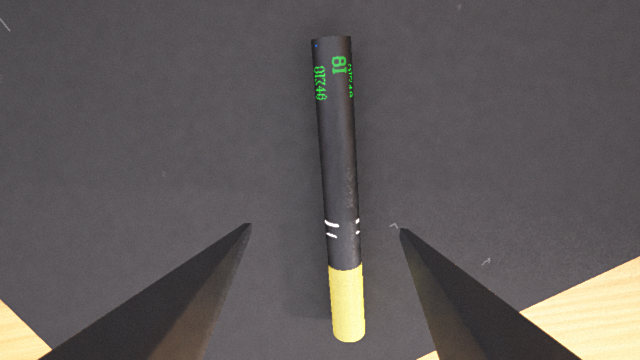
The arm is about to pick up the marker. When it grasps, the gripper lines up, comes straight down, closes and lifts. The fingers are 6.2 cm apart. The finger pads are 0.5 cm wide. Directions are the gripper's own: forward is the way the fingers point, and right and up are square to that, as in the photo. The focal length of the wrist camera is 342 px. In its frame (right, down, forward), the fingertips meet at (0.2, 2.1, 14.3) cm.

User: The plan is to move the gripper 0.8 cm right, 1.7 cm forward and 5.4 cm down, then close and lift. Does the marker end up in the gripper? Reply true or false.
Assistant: true

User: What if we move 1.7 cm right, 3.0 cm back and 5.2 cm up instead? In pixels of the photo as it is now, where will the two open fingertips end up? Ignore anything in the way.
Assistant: (280, 107) and (496, 113)

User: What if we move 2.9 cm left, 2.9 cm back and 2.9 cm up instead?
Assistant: (138, 180) and (334, 186)
